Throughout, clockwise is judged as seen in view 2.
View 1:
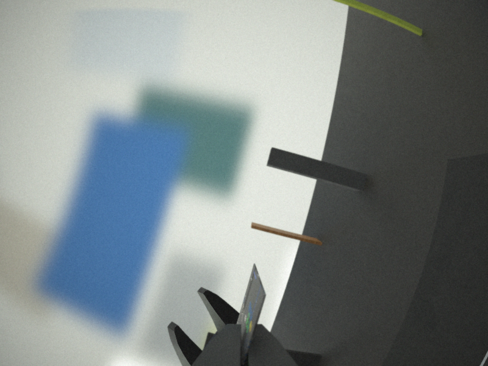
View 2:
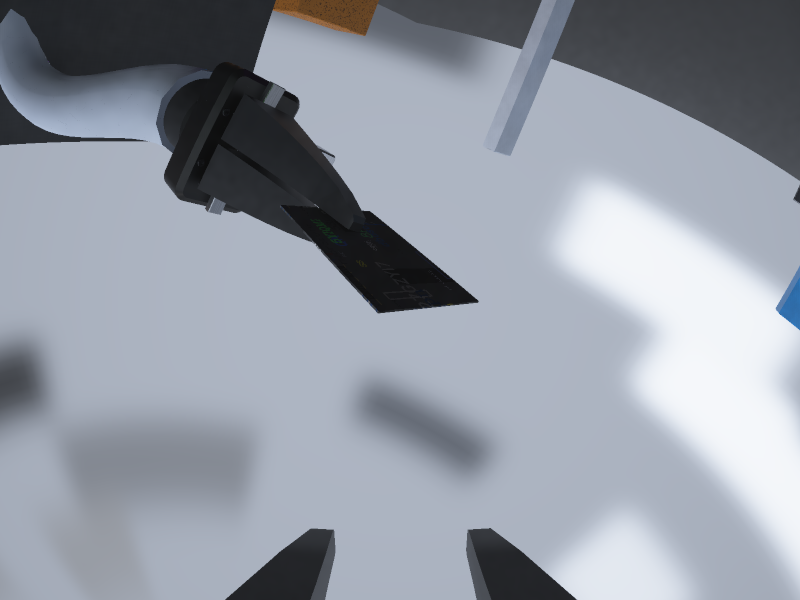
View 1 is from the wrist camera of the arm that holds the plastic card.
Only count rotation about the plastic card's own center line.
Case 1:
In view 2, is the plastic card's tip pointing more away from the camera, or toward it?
Toward
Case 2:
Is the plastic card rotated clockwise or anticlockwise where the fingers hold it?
Anticlockwise
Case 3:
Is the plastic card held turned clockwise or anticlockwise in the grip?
Anticlockwise
